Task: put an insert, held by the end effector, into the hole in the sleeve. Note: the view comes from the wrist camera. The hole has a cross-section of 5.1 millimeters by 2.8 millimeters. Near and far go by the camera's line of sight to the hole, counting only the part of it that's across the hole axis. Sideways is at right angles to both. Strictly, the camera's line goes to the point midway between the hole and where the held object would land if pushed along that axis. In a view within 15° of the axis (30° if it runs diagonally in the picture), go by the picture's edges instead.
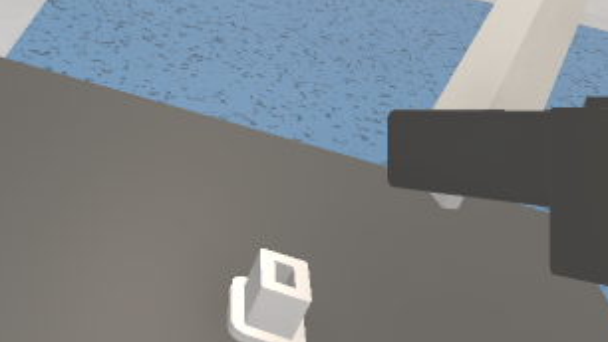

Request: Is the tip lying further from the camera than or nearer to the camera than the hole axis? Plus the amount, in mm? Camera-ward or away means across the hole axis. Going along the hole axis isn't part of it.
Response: further, 21.8 mm

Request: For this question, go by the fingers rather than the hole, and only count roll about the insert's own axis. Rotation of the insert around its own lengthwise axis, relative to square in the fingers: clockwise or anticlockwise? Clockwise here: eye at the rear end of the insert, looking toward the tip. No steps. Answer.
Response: clockwise

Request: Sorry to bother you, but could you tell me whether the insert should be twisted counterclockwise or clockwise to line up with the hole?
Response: Clockwise

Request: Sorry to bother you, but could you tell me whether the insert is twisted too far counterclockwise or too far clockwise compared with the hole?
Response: Counterclockwise
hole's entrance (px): [285, 273]
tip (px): [442, 200]
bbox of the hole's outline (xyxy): [275, 260, 295, 287]
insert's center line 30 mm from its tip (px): [529, 26]
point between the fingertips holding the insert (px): [461, 146]
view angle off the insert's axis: 64°
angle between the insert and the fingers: 61°
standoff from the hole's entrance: 11.8 mm
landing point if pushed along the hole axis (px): [410, 256]
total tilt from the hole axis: 3°
